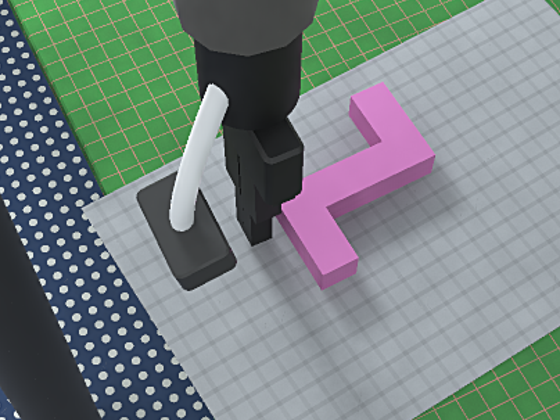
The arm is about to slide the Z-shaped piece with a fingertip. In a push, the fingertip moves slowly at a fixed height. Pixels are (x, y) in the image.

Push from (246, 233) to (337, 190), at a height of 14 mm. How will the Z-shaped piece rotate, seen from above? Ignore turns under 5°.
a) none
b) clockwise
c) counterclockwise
a
